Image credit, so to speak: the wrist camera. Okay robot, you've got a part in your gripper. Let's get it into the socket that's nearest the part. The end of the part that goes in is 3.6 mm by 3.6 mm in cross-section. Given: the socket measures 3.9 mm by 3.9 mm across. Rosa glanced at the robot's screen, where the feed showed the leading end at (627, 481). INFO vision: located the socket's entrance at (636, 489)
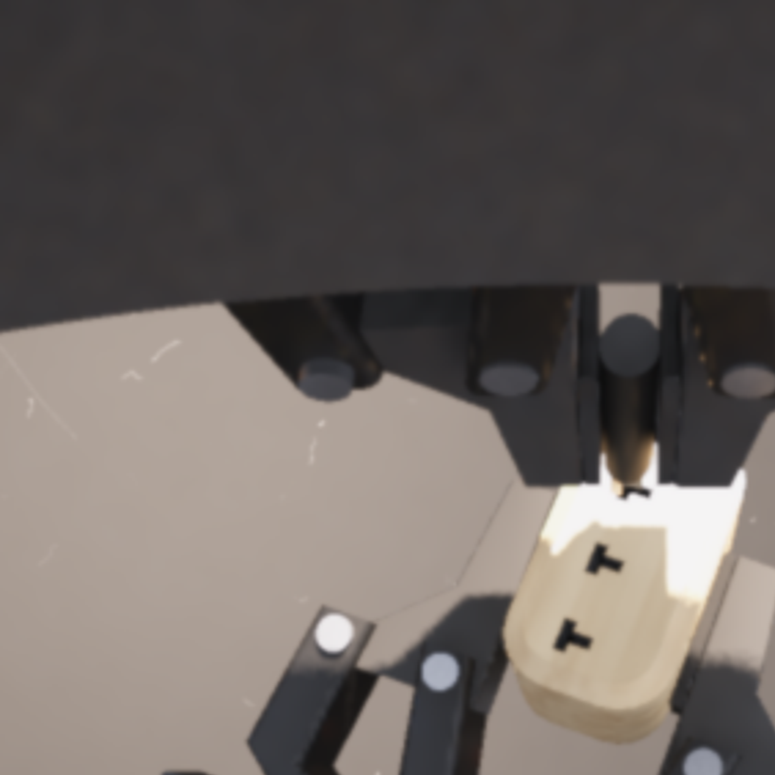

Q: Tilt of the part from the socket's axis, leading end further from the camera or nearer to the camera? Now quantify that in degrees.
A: 0°
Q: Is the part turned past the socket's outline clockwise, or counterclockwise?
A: counterclockwise
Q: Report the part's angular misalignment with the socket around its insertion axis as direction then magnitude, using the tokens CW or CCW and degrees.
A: CCW 14
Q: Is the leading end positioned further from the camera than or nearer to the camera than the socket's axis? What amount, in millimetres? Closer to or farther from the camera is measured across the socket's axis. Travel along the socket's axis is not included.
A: Nearer, 2.5 mm
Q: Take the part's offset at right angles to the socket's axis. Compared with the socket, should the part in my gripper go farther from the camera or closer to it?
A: It should go farther from the camera.
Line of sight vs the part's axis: 26°
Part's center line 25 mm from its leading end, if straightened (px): (628, 362)
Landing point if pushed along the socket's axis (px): (627, 508)
